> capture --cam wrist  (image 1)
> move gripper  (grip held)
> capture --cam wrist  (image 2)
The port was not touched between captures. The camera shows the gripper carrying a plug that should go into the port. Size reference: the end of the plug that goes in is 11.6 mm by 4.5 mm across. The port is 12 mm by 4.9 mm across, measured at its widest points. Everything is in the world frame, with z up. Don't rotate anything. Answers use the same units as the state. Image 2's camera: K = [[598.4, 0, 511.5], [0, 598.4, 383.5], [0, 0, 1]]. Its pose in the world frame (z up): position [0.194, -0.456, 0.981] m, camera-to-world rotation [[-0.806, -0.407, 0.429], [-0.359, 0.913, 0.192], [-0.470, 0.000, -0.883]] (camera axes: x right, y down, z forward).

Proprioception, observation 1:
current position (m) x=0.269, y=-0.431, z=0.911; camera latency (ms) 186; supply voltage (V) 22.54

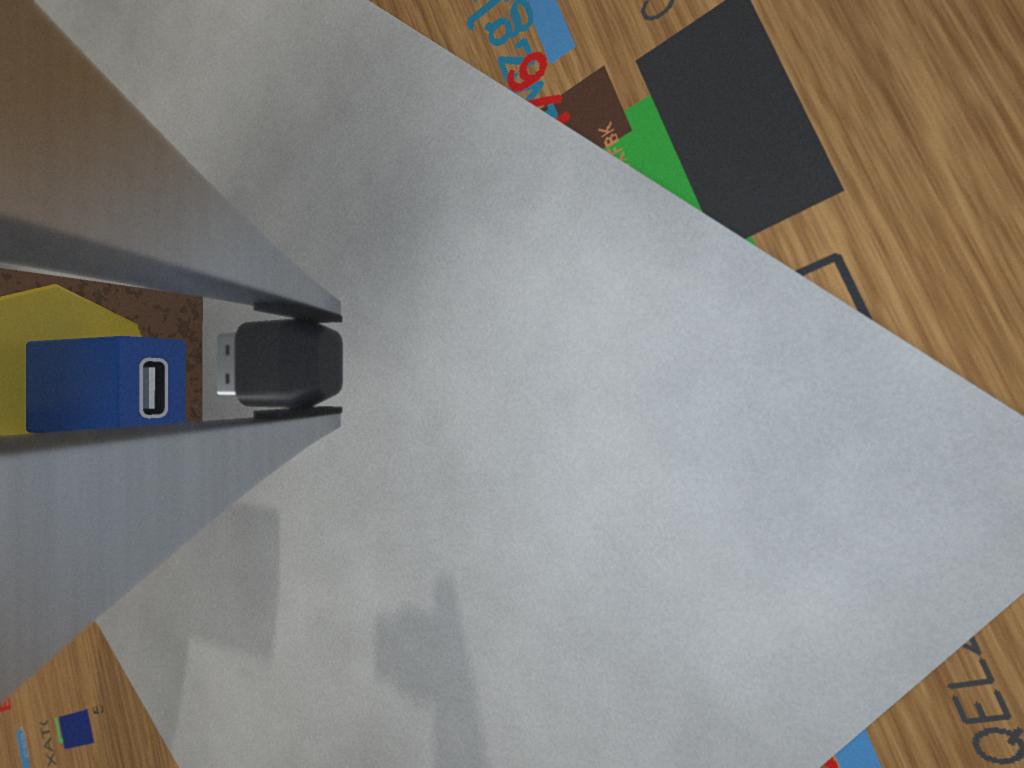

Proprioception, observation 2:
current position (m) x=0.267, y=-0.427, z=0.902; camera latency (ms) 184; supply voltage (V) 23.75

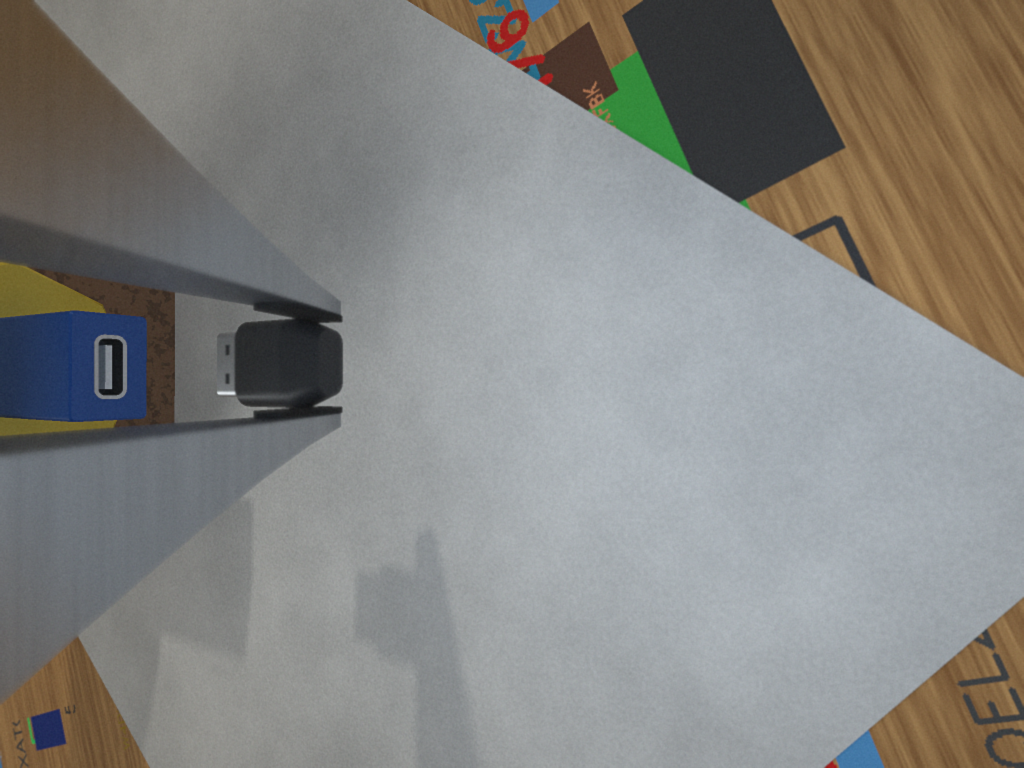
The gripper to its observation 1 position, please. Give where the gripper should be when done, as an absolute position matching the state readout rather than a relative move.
x=0.269, y=-0.431, z=0.911
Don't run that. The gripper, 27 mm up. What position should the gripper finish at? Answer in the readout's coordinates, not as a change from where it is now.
x=0.267, y=-0.427, z=0.929
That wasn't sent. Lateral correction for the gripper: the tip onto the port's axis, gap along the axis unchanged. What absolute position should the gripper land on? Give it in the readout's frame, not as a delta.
x=0.267, y=-0.427, z=0.902
